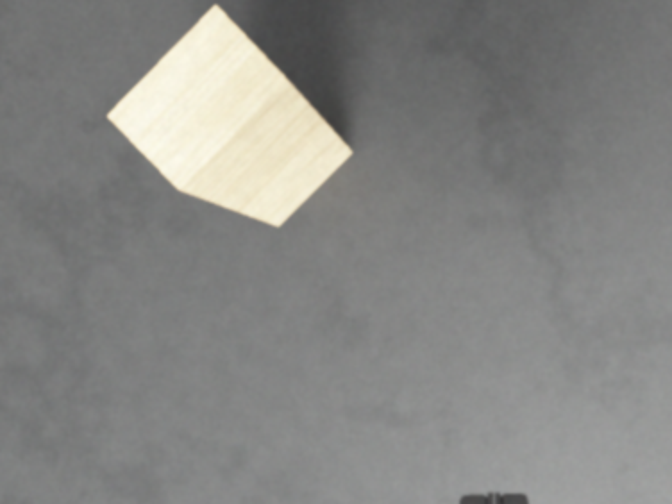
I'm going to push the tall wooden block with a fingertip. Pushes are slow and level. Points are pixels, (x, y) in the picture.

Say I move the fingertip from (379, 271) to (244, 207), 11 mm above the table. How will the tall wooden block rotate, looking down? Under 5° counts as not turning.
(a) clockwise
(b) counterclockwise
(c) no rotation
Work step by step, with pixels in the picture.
In the picture, it goes mostly left.
The center of mass is at (253, 137). Projected to the push's height, it's at (283, 158).
The push's line passes below the center of mass.
Pushing left, below the center of mass, turns it clockwise.
Answer: a
